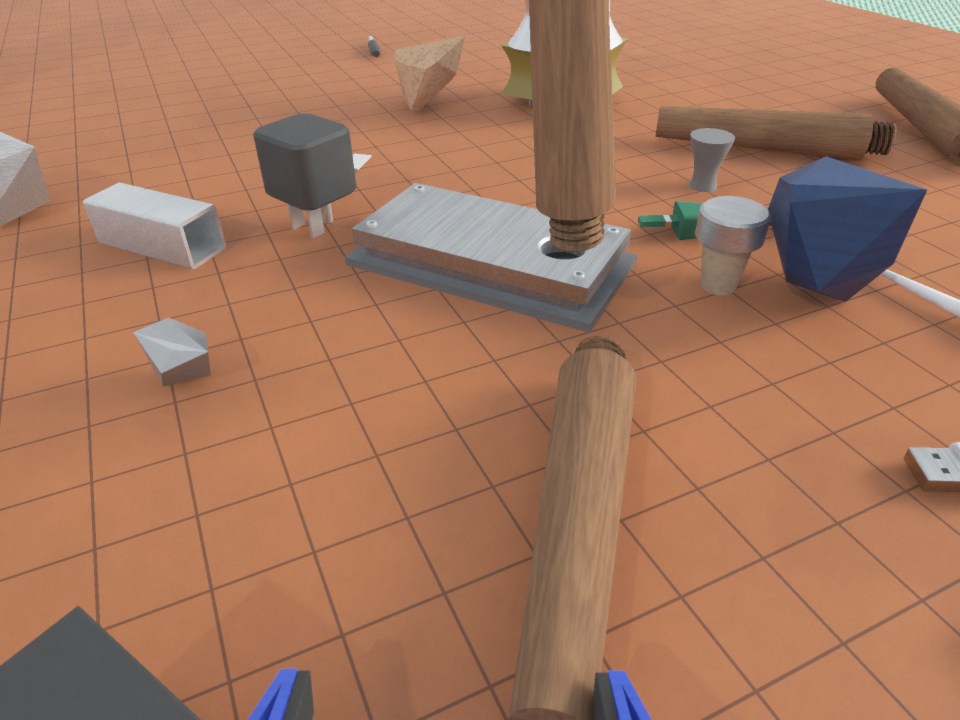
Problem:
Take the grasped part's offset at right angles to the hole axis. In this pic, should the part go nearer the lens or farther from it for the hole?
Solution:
Farther
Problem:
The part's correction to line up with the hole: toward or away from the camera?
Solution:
Away
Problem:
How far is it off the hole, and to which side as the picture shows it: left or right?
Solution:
4 mm to the right
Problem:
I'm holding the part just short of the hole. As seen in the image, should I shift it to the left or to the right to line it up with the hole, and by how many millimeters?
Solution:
To the left, 4 mm
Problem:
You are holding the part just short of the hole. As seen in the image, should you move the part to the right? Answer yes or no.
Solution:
No
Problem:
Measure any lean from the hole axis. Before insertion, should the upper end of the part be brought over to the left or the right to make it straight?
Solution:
right
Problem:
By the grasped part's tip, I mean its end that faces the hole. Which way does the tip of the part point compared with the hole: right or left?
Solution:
Right
